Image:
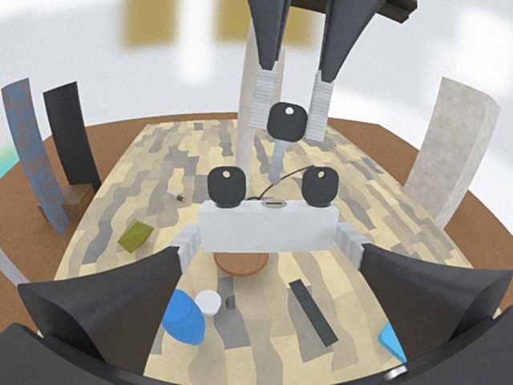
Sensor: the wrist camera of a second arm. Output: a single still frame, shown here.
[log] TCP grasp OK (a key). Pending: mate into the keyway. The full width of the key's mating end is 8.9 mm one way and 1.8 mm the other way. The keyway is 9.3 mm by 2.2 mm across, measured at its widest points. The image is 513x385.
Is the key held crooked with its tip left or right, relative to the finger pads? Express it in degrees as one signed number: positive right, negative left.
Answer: 0
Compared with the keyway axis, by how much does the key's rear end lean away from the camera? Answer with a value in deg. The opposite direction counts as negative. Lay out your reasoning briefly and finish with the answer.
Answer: If it were straight, the key would be seen about 73° from end-on
It's seen about 75° from end-on
Its rear end leans 75 - 73 = 2° farther from the camera, so its tip points closer to the camera
Answer: 2
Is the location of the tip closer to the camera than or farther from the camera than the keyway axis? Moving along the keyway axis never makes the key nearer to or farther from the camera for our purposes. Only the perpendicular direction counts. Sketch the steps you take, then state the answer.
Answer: Tip at (274, 184), keyway at (273, 203)
Gap along the axis ≈ 9.2 mm
Pushed straight in, it lands at (274, 199)
Its miss has a component of 4.1 px farther from the camera
Scale that way ≈ 0.64 px/mm
Offset = 4.1 / 0.64 = 6.4 mm
Answer: farther
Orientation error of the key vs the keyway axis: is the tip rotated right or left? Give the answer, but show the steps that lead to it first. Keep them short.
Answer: Tip at (274, 184)
30 mm back along its center line: (285, 133)
If it were straight, that would be at (275, 132)
The difference has a component of 10.0 px right
At about 1.82 px/mm, that's 10.0 / 1.82 = 5.5 mm
Its rear end leans asin(5.5 / 30) = 11° that way, so its tip points left
Answer: left
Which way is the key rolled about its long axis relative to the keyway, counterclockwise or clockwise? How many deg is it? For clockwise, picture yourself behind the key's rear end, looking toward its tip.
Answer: Can't tell exactly from this view: somewhere between 26° clockwise and 4° counterclockwise. A closer look or another angle would help.
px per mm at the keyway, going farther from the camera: 0.7
